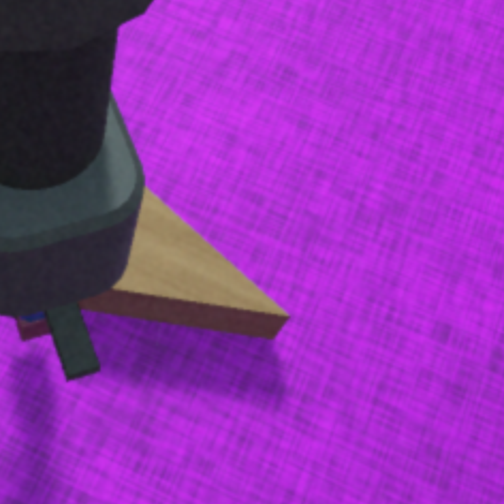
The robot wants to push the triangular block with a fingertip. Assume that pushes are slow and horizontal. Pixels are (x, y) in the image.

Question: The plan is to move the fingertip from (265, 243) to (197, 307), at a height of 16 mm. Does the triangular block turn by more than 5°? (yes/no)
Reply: yes
